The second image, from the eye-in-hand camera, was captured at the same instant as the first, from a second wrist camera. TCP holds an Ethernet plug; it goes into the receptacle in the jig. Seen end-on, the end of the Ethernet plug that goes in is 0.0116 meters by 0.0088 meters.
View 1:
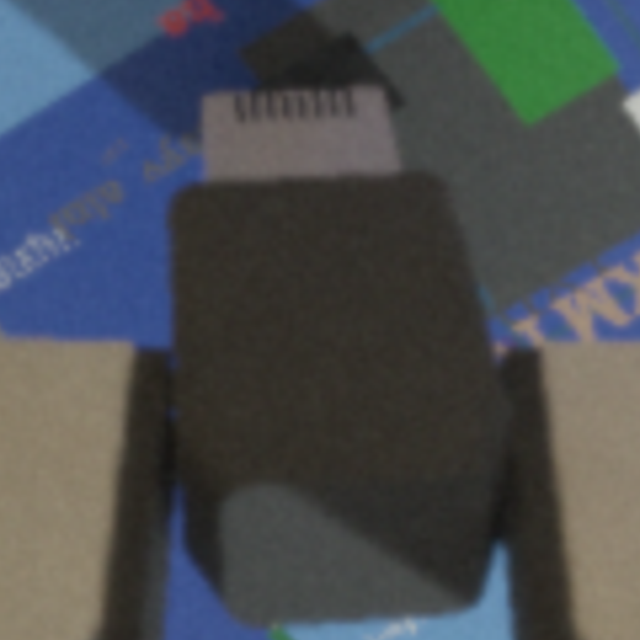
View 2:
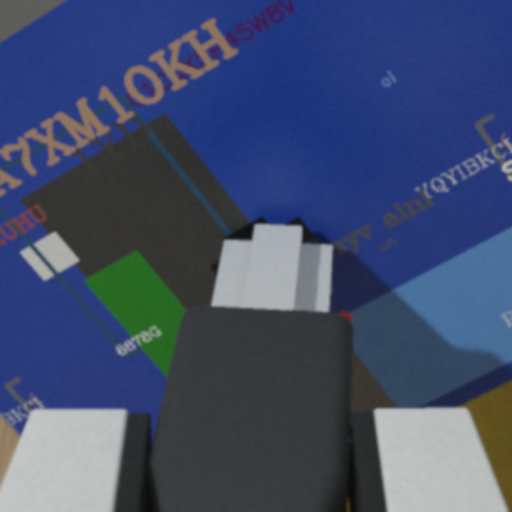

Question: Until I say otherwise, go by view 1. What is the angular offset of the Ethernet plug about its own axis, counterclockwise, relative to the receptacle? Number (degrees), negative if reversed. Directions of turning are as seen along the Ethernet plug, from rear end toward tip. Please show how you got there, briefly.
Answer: Across its tip, its midline runs from (203, 138) to (381, 130)
Matched to the receptacle, that would run from (219, 180) to (366, 87)
So it's rolled about 34° clockwise
=> -34
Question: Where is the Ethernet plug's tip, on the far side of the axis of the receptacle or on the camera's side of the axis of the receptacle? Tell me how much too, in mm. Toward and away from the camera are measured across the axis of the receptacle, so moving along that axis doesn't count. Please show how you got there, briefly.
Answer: View 1: tip at (292, 134), receptacle at (304, 112)
View 2: tip at (278, 266), receptacle at (271, 263)
Let g be the gap along the axis, d the offset away from view 1's camera, and s the offset to the right in view 1
s ≈ -0.8 mm
In view 1 it looks 1.4 mm out along the axis: 0.51 g + 0.86 d + 0.01 s = 1.4
In view 2 it looks 0.3 mm out along the axis: 0.55 g - 0.83 d + 0.06 s = 0.3
Solving: g = 1.6 mm, d = 0.7 mm
=> Far side, 0.7 mm
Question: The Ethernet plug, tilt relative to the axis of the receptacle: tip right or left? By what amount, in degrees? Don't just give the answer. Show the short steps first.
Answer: Tip at (292, 134)
30 mm back along its center line: (333, 407)
If it were straight, that would be at (306, 421)
The difference has a component of 27.3 px right
At about 18.86 px/mm, that's 27.3 / 18.86 = 1.4 mm
Its rear end leans asin(1.4 / 30) = 3° that way, so its tip points left
=> Left, 3 degrees
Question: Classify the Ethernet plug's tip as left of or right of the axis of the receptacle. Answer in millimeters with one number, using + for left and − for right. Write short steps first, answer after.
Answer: Tip at (292, 134), receptacle at (304, 112)
Gap along the axis ≈ 1.6 mm
Pushed straight in, it lands at (291, 122)
Its miss has a component of 12.9 px left
Scale that way ≈ 15.26 px/mm
Offset = 12.9 / 15.26 = 0.8 mm
=> 0.8
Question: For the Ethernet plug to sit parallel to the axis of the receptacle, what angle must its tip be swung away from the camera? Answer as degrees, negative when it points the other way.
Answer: -2
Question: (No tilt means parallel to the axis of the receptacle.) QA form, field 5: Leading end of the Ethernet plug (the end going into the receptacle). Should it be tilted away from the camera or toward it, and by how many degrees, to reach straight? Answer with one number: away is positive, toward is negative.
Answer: -2°
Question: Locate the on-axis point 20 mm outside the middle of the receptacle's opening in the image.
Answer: (314, 287)
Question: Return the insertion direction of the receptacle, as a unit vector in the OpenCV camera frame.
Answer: [-0.07, -0.38, 0.92]
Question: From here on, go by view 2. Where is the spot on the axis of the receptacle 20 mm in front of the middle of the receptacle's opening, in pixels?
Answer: (264, 378)
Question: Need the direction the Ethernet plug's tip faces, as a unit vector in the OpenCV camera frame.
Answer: [0.07, -0.45, 0.89]
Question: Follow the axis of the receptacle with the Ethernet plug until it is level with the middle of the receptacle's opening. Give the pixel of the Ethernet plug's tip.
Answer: (278, 258)
